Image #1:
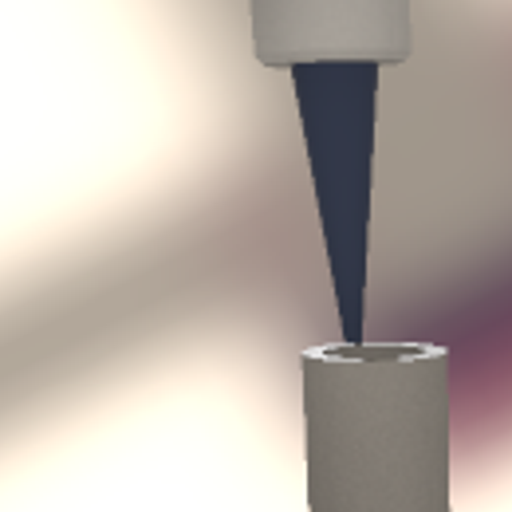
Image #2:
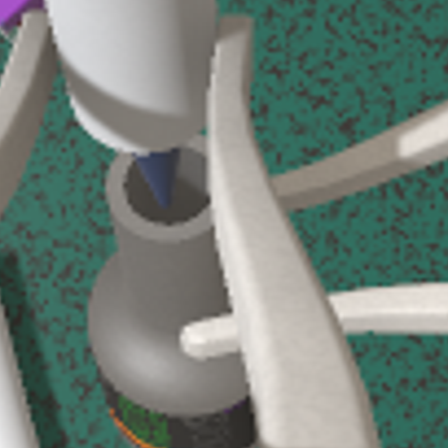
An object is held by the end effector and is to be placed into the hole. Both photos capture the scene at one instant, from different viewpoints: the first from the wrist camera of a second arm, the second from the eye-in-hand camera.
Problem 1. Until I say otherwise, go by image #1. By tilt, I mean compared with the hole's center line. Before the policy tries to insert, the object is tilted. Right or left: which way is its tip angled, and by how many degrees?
Right, 1.9 degrees
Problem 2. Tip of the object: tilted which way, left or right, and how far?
1.9° to the right
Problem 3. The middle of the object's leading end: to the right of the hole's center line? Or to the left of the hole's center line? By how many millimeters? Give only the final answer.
Left, 2.4 mm
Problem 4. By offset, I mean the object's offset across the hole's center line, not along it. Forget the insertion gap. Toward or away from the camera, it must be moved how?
Toward the camera
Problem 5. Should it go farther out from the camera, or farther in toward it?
Farther in toward the camera, 1.5 mm.
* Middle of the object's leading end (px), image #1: (353, 344)
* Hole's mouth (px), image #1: (374, 351)
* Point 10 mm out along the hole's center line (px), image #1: (372, 262)
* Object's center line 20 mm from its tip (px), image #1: (341, 165)
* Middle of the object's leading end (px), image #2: (165, 201)
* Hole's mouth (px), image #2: (170, 184)
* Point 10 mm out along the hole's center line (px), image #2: (165, 147)
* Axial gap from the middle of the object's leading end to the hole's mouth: 0.6 mm
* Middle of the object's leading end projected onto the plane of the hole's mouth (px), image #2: (166, 203)
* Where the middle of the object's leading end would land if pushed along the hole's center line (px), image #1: (353, 350)
